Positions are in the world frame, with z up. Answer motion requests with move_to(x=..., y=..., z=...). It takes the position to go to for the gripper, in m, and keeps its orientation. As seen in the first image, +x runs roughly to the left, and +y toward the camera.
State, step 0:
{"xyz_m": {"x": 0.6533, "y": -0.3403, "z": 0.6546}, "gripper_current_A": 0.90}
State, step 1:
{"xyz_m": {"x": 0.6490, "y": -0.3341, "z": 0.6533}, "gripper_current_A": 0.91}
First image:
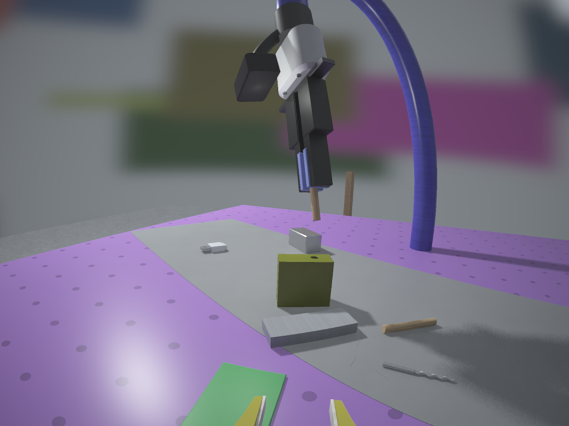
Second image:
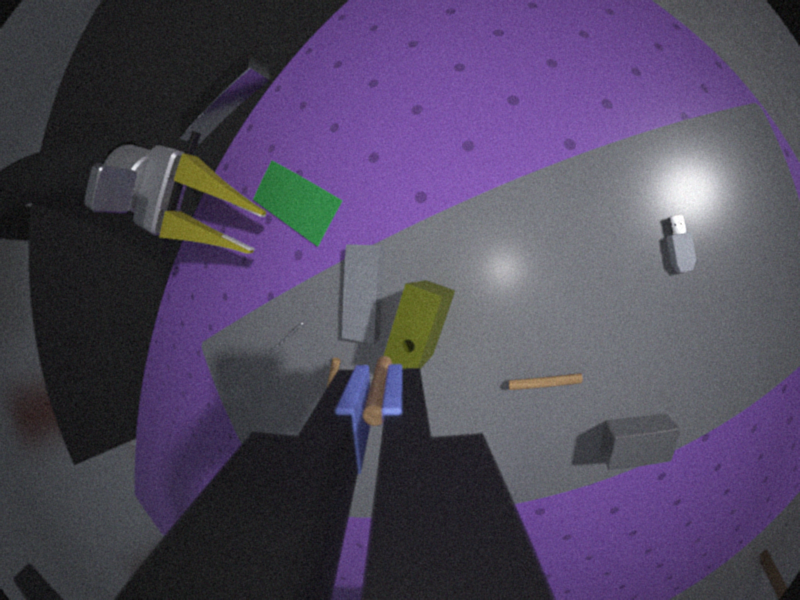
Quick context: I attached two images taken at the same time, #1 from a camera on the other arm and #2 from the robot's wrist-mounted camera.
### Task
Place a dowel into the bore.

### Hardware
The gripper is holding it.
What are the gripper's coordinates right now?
{"x": 0.6490, "y": -0.3341, "z": 0.6533}
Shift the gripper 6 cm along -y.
move_to(x=0.6490, y=-0.3941, z=0.6533)
